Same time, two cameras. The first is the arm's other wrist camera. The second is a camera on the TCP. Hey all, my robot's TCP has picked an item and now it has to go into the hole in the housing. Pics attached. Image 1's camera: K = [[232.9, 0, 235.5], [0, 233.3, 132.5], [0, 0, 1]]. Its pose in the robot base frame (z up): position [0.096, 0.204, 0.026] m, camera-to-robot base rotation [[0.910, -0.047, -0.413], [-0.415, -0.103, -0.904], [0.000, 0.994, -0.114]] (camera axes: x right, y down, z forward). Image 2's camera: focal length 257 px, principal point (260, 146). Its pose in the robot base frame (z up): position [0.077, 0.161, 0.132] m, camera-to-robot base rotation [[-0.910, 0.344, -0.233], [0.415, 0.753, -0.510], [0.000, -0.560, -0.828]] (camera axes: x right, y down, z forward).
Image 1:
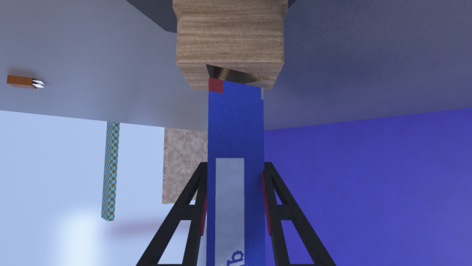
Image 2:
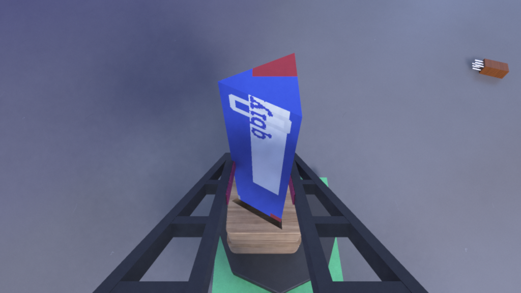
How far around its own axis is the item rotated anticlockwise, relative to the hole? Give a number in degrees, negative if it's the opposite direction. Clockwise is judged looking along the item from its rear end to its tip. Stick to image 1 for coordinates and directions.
0
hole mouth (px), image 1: (231, 78)
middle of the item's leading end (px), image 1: (229, 87)
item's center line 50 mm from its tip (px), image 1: (228, 198)
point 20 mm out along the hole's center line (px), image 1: (230, 120)
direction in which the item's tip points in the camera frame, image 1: [0.00, -0.99, 0.11]
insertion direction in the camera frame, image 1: [0.00, -0.99, 0.11]
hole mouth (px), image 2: (264, 200)
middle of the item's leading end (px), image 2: (265, 198)
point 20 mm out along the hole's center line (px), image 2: (264, 186)
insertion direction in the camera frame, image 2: [0.00, 0.56, 0.83]
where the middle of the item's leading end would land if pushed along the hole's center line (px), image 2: (265, 201)
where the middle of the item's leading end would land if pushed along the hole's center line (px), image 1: (229, 78)

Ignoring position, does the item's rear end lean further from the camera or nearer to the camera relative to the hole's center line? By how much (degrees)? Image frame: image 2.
0°
